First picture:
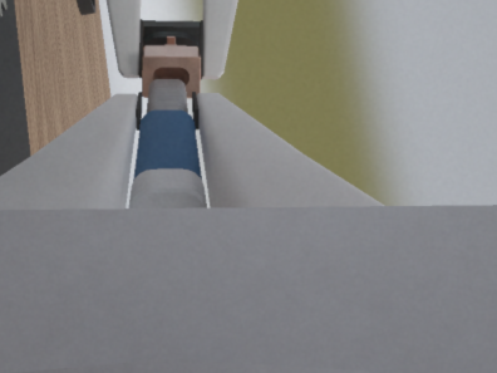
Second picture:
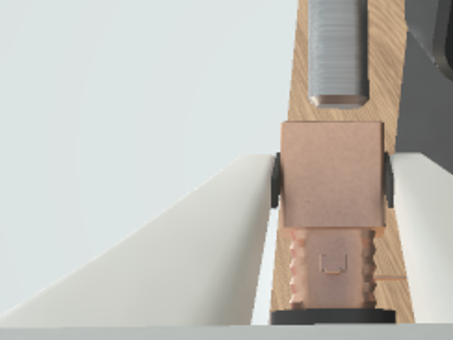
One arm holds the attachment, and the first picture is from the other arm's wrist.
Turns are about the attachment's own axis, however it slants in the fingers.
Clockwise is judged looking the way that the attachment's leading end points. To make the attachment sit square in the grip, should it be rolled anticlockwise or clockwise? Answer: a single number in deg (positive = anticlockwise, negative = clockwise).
0
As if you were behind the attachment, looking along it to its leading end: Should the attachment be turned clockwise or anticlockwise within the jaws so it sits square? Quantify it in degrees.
0 deg
